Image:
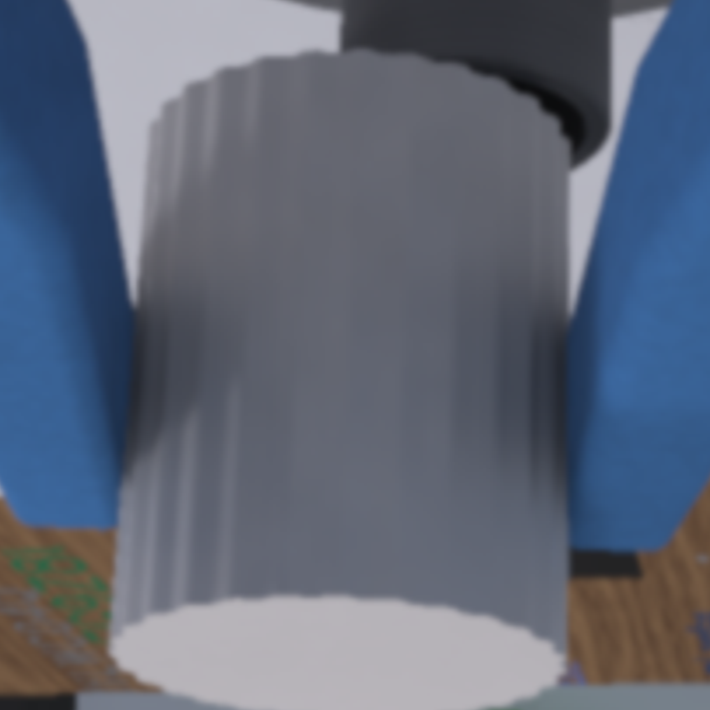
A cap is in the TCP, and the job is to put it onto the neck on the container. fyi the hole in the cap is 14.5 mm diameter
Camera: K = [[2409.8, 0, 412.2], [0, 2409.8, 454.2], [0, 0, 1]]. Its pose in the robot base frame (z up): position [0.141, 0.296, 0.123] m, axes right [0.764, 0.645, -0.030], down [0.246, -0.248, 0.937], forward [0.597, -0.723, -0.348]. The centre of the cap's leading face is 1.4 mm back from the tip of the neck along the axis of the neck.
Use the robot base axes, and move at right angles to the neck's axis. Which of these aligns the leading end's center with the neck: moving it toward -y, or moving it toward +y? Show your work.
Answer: Move to the right ≈ 5.4 mm, along [0.77, 0.63, 0.00]
Move away from the viewer ≈ -0.4 mm, along [0.63, -0.77, 0.00]
y: 5.4 × 0.63 + -0.4 × -0.77 = 3.7 mm
So: +y
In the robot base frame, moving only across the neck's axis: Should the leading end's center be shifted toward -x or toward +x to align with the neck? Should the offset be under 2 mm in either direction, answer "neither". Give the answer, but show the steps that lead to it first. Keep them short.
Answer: Move to the right ≈ 5.4 mm, along [0.77, 0.63, 0.00]
Move away from the viewer ≈ -0.4 mm, along [0.63, -0.77, 0.00]
x: 5.4 × 0.77 + -0.4 × 0.63 = 3.9 mm
So: +x
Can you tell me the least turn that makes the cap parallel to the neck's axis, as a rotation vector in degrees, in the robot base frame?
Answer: [0, 0, 0]
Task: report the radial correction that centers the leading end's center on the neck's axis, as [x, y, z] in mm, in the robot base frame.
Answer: [3.9, 3.7, 0.0]
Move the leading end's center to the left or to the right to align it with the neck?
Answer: right
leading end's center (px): (359, 155)
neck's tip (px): (473, 130)
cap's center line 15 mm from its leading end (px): (347, 451)
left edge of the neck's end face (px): (335, 126)
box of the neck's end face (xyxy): [336, 61, 611, 192]
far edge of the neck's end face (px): (468, 192)
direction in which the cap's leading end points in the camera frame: [0.03, -0.94, 0.35]
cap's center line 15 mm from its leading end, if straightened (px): (347, 451)
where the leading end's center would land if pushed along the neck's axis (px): (360, 130)
